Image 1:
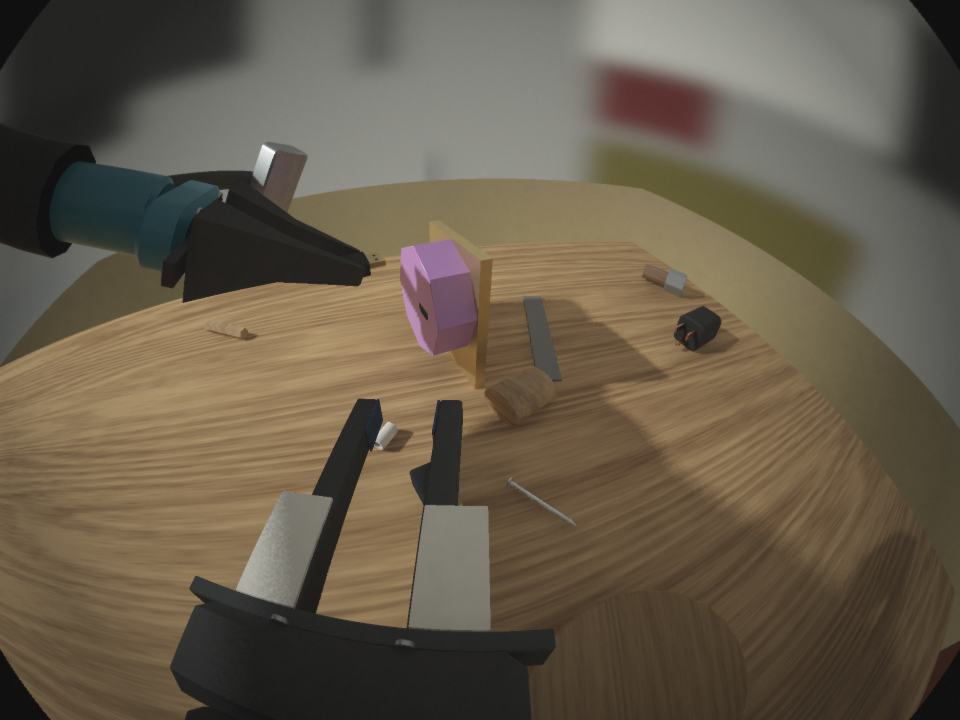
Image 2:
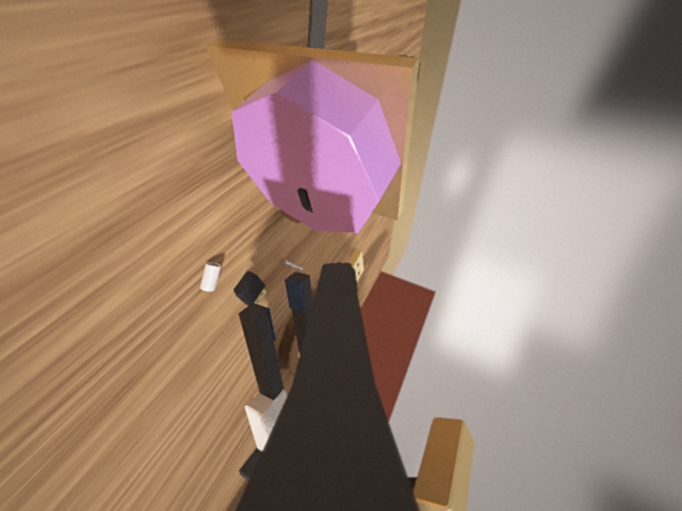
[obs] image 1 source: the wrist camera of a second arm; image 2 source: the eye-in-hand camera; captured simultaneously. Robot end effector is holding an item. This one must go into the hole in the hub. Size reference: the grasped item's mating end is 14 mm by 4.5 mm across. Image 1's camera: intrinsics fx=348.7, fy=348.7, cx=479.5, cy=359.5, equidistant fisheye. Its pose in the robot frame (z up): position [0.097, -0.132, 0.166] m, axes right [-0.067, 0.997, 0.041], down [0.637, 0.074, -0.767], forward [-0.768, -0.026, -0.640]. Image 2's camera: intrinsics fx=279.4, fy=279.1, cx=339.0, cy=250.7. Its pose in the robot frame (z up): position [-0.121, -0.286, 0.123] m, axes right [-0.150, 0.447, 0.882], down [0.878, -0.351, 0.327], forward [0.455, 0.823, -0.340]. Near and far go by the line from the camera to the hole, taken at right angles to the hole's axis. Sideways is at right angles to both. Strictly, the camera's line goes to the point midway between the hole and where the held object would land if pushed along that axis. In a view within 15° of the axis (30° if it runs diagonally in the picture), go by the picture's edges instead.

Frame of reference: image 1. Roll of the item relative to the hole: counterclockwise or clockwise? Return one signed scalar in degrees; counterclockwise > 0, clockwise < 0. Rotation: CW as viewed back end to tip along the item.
0.2

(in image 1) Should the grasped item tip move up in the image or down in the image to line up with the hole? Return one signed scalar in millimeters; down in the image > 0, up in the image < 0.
34

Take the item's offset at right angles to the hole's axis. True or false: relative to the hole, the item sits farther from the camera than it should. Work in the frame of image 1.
False
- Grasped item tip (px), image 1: [383, 259]
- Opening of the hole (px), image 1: [423, 312]
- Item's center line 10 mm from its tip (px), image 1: [365, 263]
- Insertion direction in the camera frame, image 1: [0.88, -0.27, 0.38]
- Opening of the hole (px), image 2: [304, 199]
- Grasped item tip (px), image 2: [357, 258]
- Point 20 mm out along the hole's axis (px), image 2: [281, 229]
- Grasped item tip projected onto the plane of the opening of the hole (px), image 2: [378, 221]
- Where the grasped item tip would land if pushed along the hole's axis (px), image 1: [419, 252]
